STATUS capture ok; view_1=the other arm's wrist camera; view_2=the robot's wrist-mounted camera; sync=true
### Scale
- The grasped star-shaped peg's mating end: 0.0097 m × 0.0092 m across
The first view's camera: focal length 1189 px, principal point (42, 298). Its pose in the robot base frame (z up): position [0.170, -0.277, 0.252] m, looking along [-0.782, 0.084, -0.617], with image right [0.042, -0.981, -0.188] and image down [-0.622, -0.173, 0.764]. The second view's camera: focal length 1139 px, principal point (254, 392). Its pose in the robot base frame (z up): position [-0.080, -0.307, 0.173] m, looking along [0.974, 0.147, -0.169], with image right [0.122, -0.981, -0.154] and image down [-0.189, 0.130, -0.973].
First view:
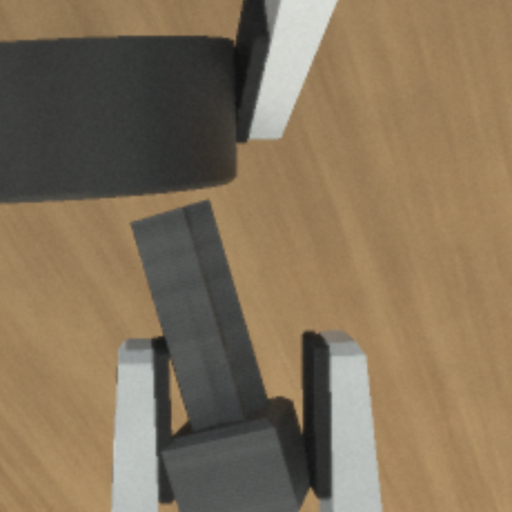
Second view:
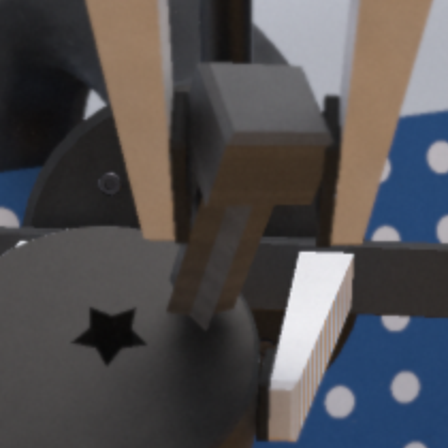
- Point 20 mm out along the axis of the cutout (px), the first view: (70, 358)

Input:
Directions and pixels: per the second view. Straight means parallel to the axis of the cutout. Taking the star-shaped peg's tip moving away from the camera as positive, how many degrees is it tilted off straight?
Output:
-3°

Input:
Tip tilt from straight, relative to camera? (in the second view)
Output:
3° toward the camera.
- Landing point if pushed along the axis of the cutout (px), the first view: (164, 187)
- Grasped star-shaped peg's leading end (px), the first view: (165, 211)

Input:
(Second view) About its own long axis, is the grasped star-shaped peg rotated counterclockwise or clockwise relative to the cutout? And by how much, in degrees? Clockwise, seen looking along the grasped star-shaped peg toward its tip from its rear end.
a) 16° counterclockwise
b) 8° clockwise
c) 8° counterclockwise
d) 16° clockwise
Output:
a

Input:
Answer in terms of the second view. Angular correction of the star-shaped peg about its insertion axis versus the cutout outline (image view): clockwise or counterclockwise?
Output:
clockwise
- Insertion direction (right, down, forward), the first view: [-0.05, -0.99, -0.15]

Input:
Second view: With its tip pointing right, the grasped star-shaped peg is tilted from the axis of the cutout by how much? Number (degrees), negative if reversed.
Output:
-15

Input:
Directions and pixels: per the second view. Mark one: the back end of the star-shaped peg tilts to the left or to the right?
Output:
right
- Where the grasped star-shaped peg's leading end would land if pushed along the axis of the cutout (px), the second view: (197, 313)
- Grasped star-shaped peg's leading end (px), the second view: (197, 301)

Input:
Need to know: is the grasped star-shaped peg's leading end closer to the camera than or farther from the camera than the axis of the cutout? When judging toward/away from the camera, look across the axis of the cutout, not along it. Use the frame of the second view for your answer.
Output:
Farther

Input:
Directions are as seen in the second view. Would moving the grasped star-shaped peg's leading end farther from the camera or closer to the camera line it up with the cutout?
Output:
Closer
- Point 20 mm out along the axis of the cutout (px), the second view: (95, 239)
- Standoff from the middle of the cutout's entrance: 3 mm
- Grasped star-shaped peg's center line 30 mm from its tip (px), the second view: (254, 135)
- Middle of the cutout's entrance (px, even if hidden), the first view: (61, 190)
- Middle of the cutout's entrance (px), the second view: (110, 333)
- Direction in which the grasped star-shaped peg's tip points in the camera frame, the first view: [-0.29, -0.96, -0.04]
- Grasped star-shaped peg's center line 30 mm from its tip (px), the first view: (240, 464)

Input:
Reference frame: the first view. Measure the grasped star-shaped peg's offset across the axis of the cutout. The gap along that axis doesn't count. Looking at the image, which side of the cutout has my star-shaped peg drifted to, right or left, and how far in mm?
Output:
Right, 12 mm

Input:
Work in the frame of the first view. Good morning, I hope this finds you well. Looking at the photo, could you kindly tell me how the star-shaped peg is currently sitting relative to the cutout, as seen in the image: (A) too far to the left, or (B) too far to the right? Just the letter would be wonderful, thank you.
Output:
B
